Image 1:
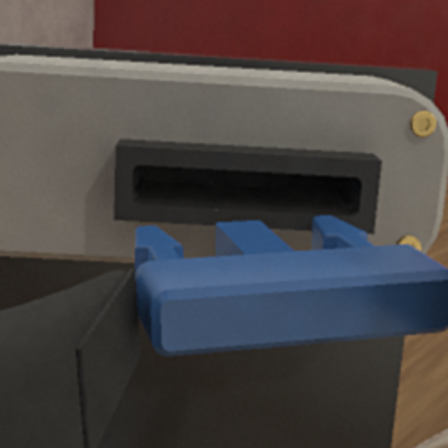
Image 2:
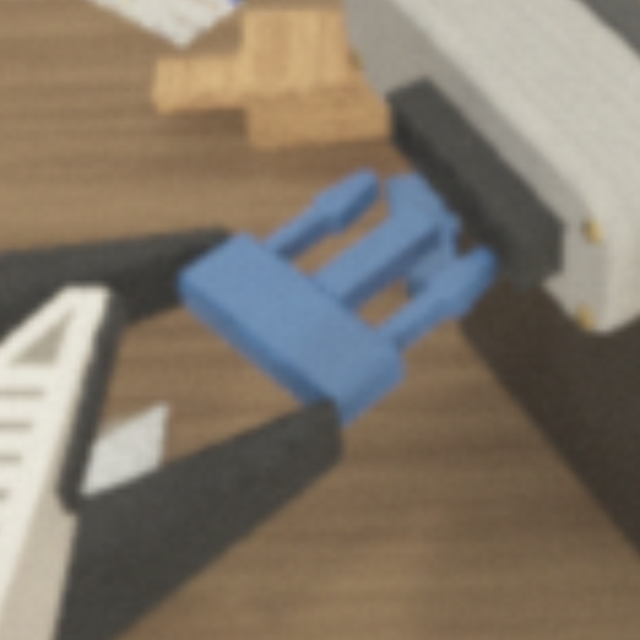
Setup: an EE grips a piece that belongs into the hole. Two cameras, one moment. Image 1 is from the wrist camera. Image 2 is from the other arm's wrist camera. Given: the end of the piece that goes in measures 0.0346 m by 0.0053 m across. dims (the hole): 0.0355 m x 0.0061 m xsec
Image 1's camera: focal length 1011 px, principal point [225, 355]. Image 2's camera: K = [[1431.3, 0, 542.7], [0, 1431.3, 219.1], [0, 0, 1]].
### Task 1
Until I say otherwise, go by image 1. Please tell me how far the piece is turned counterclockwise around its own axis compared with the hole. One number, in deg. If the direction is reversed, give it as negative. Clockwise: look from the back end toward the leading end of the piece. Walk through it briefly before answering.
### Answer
Across its leading end, its midline runs from [136, 243] to [333, 231]
Matched to the hole, that would run from [136, 237] to [332, 238]
So it's rolled about 4° counterclockwise
=> +4

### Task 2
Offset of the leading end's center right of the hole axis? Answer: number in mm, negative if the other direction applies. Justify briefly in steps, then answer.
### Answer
Leading end at [236, 237], hole at [247, 190]
Gap along the axis ≈ 3.5 mm
Pushed straight in, it lands at [236, 232]
Its miss has a component of 10.8 px left
Scale that way ≈ 6.42 px/mm
Offset = 10.8 / 6.42 = 1.7 mm
=> -1.7

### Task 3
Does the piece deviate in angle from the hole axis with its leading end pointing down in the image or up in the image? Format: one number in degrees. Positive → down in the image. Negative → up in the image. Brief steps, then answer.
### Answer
Leading end at [236, 237]
30 mm back along its center line: [293, 296]
If it were straight, that would be at [244, 288]
The difference has a component of 9.4 px down in the image
At about 7.67 px/mm, that's 9.4 / 7.67 = 1.2 mm
Its back end leans asin(1.2 / 30) = 2° that way, so its leading end points up in the image
=> -2

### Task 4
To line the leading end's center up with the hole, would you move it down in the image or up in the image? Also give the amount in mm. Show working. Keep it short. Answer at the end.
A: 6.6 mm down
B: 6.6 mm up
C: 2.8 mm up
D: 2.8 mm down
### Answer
Leading end at [236, 237], hole at [247, 190]
Gap along the axis ≈ 3.5 mm
Pushed straight in, it lands at [236, 232]
Its miss has a component of 42.0 px down in the image
Scale that way ≈ 6.37 px/mm
Offset = 42.0 / 6.37 = 6.6 mm
=> B

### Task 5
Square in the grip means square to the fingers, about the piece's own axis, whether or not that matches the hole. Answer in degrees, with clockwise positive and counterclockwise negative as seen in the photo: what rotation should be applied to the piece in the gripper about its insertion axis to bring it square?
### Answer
-2°

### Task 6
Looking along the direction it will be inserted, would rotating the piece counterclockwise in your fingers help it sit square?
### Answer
Yes
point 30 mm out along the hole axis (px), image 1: [256, 230]
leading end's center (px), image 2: [429, 221]
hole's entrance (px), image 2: [451, 190]
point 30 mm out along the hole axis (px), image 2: [286, 266]
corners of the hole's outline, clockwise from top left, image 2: [394, 113], [511, 245], [511, 271], [396, 139]
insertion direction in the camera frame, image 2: [0.82, -0.40, 0.40]
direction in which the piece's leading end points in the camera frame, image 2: [0.68, -0.54, 0.49]
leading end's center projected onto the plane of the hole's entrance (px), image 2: [447, 213]

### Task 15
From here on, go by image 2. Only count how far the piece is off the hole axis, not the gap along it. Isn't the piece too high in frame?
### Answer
No
